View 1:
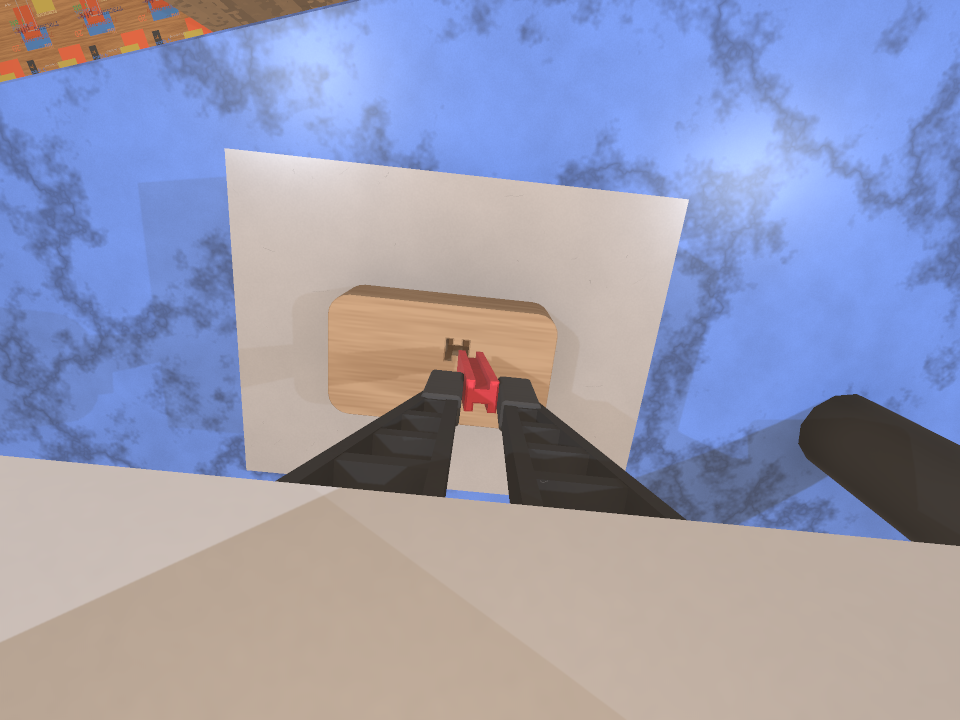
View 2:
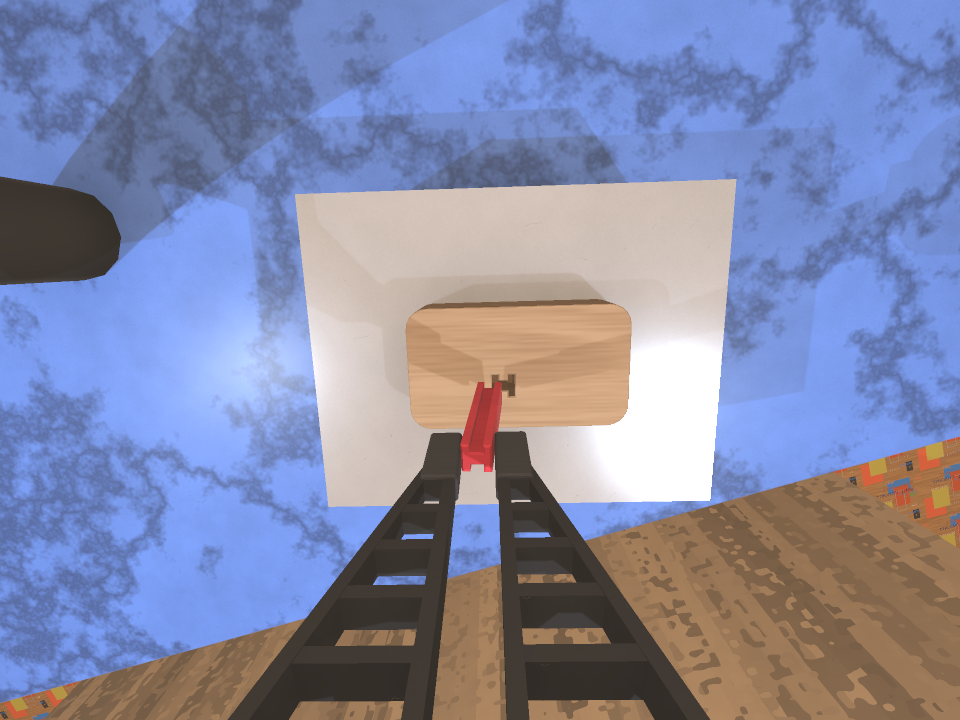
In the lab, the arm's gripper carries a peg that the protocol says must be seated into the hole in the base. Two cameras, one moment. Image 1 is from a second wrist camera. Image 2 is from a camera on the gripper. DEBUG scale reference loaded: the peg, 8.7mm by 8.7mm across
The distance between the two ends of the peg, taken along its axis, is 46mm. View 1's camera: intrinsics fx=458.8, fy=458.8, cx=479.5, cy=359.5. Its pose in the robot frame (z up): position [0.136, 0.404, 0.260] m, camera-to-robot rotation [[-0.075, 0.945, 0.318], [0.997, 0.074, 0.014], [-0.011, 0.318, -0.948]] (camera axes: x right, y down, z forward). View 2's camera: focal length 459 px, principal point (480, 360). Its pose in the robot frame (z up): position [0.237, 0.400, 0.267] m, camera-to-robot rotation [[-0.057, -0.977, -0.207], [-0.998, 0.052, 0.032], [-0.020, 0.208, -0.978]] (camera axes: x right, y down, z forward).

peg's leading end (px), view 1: (469, 362)
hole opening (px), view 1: (456, 351)
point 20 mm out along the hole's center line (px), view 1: (453, 368)
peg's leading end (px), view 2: (490, 392)
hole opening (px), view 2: (503, 385)
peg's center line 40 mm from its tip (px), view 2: (478, 448)
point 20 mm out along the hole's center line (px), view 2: (505, 400)
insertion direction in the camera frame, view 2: [0.02, -0.21, 0.98]
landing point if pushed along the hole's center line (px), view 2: (490, 385)
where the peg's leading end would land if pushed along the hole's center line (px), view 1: (470, 353)

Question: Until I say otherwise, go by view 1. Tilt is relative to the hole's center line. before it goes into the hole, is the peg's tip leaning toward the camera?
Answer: no

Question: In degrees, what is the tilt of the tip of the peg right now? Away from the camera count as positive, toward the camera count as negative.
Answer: +8°

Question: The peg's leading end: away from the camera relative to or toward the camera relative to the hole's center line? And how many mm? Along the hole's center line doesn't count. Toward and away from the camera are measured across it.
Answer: 0 mm
